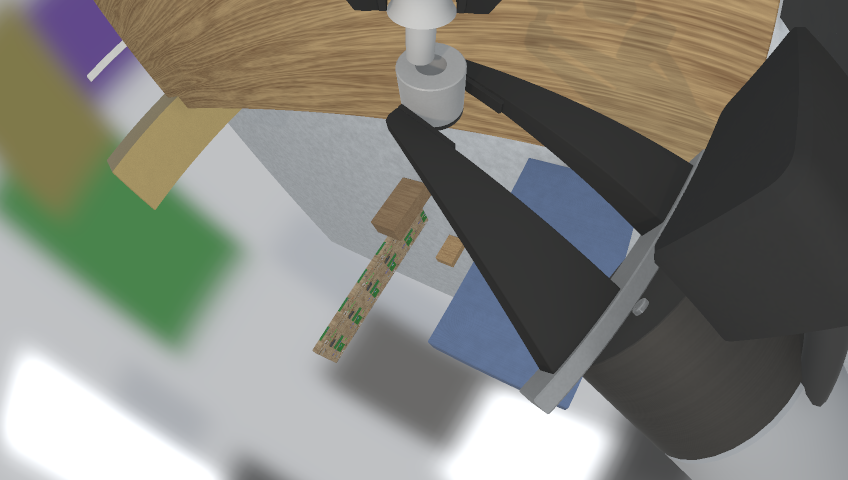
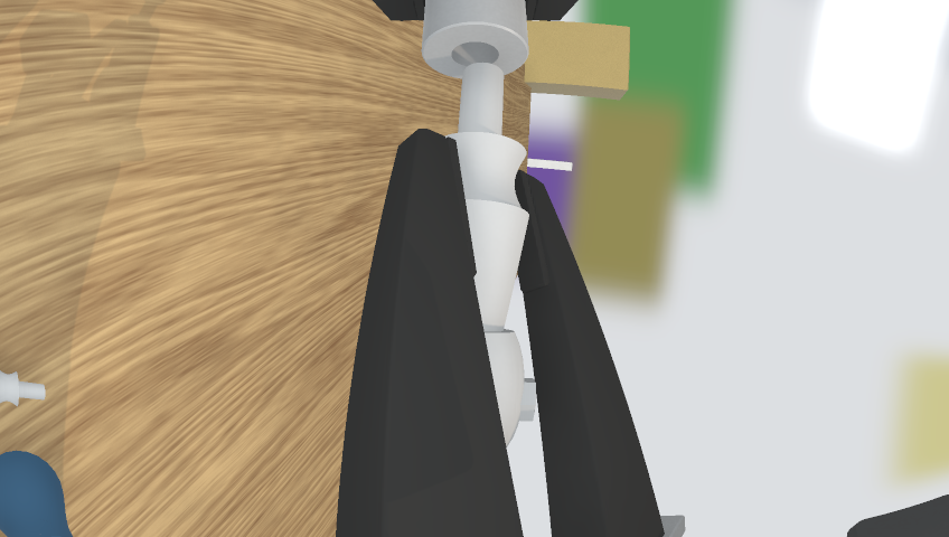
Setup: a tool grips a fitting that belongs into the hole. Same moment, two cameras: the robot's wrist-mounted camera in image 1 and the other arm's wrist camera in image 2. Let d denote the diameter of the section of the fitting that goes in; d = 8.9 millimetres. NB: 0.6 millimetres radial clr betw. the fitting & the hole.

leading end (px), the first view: (420, 56)
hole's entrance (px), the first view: (430, 64)
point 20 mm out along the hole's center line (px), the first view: (428, 16)
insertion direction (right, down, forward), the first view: [0.05, 0.27, 0.96]
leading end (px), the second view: (483, 73)
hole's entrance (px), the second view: (475, 55)
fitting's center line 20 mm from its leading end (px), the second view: (478, 155)
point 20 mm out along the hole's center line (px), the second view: (475, 138)
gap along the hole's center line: 3.1 mm
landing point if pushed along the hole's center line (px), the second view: (483, 62)
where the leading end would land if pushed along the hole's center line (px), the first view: (420, 63)
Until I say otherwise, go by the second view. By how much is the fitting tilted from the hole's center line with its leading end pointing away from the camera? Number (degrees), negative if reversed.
3.3
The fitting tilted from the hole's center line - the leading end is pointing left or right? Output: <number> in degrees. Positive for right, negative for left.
3.1
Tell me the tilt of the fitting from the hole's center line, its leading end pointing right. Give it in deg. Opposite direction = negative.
3.1
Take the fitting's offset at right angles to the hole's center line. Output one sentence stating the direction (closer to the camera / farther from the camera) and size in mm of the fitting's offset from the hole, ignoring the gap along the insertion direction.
The fitting is 2.9 mm farther from the camera.
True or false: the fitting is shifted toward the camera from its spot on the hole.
False
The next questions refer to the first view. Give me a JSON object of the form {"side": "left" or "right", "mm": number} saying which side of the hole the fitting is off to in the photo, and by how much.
{"side": "left", "mm": 3.3}
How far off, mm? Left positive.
3.3 mm
